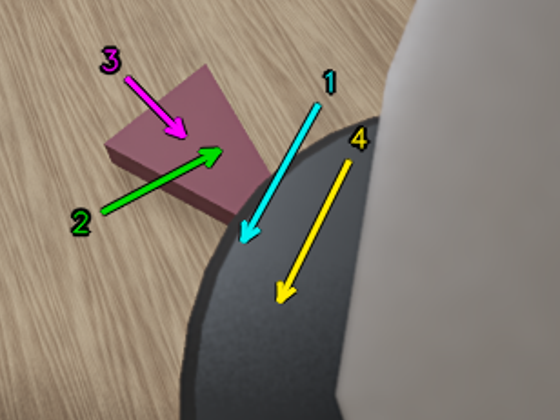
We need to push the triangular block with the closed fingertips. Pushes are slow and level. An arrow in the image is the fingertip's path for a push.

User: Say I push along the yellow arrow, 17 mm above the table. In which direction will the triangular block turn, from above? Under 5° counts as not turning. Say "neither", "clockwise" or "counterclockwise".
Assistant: clockwise
